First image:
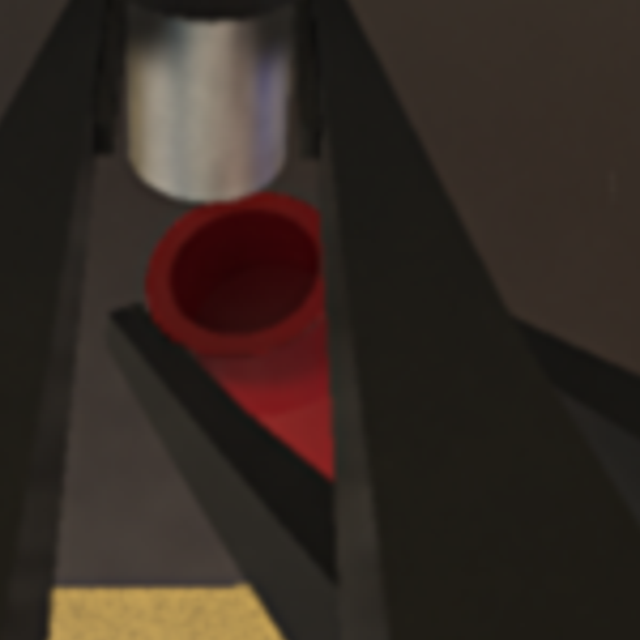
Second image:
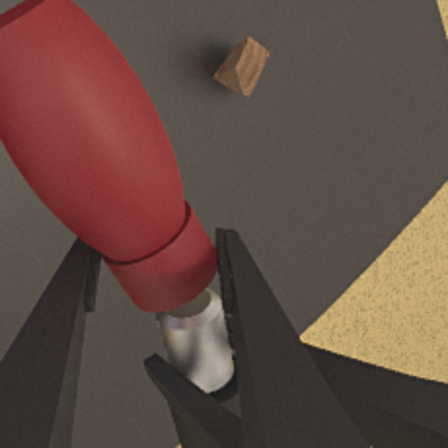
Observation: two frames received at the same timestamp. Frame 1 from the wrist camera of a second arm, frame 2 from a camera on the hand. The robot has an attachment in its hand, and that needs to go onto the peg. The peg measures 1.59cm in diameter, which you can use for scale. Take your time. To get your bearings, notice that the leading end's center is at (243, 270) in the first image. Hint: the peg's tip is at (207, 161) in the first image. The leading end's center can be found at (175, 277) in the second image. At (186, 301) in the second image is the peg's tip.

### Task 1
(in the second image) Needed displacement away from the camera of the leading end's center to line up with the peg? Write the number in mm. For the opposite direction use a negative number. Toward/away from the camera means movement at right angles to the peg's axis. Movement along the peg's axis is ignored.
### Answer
5.8

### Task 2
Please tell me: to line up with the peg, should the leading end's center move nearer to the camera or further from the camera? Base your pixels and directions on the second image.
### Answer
Further
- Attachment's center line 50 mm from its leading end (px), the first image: (321, 459)
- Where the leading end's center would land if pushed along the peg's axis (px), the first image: (246, 191)
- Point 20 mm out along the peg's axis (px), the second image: (170, 232)
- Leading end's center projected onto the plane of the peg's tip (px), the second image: (185, 317)
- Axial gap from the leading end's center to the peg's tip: 12.1 mm

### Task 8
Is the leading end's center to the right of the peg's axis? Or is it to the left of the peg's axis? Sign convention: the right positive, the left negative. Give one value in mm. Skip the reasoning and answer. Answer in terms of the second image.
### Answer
-1.1
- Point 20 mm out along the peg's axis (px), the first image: (205, 288)

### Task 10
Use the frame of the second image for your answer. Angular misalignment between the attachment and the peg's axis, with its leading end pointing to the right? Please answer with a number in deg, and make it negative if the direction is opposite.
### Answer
16

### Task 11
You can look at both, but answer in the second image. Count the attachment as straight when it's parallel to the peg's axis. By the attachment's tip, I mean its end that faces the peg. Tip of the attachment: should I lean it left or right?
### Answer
Left.
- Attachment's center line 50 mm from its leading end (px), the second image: (55, 86)
